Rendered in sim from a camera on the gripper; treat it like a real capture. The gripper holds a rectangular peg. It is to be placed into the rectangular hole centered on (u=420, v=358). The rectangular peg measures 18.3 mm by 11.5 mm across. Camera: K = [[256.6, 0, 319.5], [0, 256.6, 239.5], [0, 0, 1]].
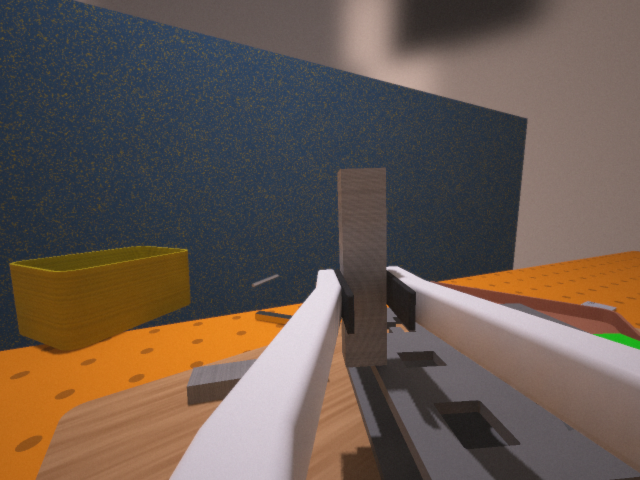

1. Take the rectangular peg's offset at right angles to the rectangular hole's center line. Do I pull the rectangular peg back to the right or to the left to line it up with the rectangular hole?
right
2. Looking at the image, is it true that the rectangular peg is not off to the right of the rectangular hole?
Yes
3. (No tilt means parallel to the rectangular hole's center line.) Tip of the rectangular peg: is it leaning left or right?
Right.
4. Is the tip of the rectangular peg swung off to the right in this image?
Yes.
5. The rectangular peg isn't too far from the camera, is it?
No, it isn't.
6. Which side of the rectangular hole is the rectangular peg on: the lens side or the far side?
the lens side
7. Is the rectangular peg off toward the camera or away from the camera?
toward the camera
